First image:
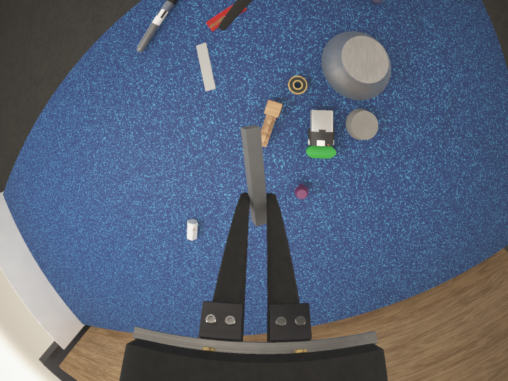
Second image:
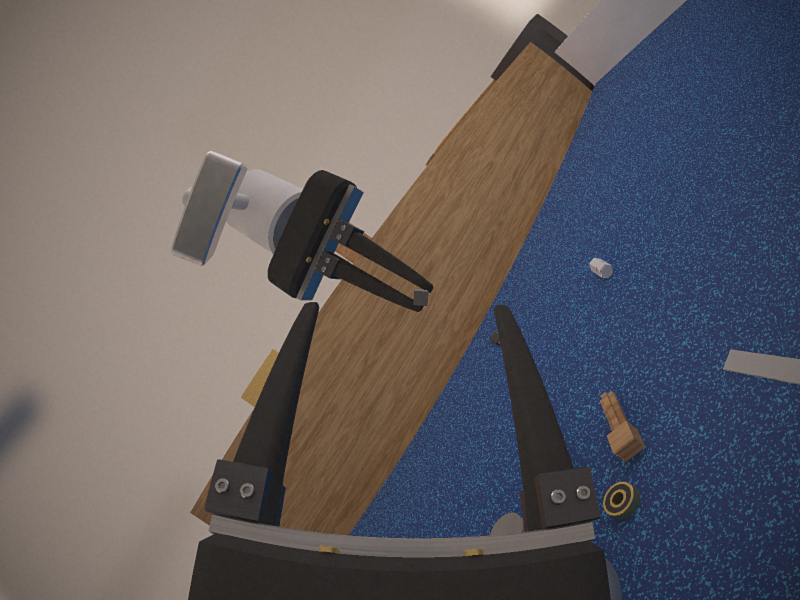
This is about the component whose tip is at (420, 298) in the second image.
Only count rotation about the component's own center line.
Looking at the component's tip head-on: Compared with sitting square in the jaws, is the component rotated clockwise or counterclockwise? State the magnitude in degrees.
Counterclockwise, 23°
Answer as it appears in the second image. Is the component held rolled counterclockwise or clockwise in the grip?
Counterclockwise
